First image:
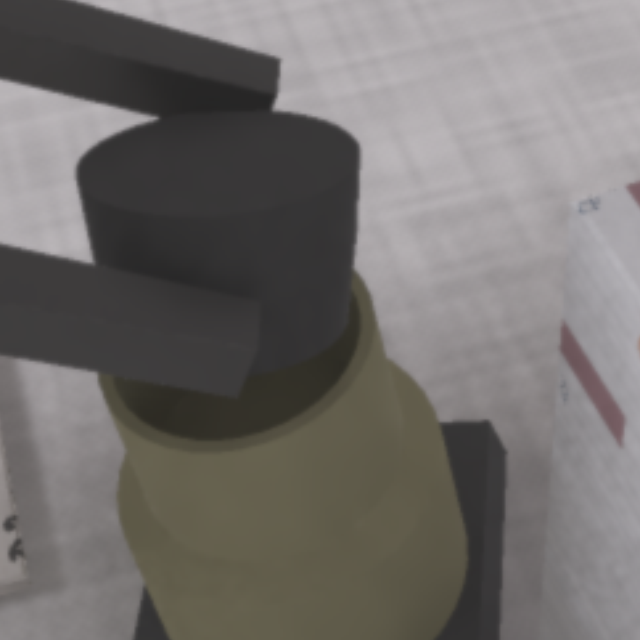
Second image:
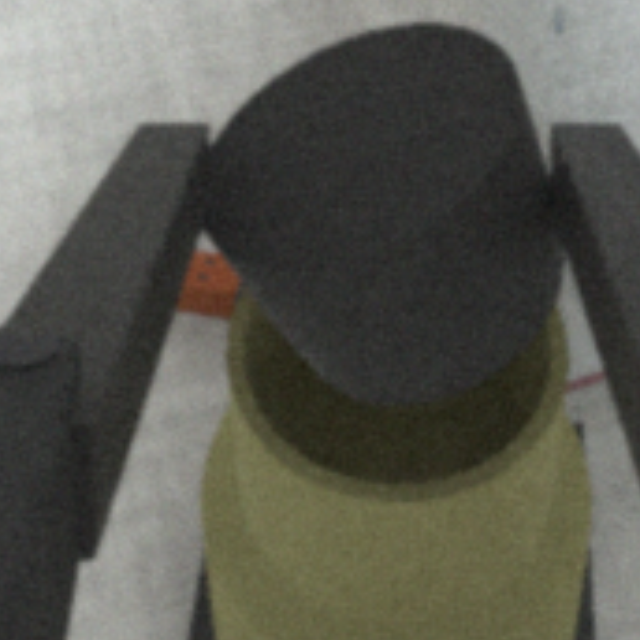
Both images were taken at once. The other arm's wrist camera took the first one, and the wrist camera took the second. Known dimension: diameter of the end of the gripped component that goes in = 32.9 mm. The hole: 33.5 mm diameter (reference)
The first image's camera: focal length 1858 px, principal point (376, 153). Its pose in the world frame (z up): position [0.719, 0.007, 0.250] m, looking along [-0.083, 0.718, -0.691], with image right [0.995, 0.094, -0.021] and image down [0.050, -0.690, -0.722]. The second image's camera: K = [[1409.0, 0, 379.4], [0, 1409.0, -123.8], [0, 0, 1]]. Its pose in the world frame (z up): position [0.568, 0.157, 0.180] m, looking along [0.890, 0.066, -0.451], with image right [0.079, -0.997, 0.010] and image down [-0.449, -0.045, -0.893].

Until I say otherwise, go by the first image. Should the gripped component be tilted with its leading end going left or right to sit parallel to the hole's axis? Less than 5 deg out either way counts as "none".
Right

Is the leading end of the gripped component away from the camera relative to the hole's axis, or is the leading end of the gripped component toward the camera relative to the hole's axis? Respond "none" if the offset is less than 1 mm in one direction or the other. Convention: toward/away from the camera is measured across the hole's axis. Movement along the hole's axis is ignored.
Toward

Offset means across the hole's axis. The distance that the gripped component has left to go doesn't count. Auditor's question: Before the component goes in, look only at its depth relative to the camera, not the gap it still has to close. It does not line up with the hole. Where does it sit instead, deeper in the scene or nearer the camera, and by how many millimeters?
Nearer the camera, 4.0 mm

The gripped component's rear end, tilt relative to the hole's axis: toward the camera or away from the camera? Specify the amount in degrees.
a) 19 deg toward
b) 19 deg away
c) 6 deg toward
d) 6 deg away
b
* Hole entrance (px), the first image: (235, 337)
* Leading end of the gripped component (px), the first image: (232, 322)
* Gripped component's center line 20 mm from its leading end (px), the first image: (220, 175)
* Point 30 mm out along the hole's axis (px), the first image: (179, 173)
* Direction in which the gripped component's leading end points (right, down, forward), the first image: [0.05, 0.93, 0.37]
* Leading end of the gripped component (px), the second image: (432, 288)
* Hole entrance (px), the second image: (397, 341)
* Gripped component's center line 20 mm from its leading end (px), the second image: (363, 151)
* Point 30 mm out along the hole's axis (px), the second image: (399, 147)
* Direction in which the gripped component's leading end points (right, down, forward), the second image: [0.36, 0.82, 0.45]
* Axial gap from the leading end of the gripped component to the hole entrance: 7.1 mm
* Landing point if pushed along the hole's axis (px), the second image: (431, 329)
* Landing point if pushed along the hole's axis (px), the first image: (244, 358)

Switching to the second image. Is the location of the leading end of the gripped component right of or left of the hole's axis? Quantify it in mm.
Right, 3.6 mm
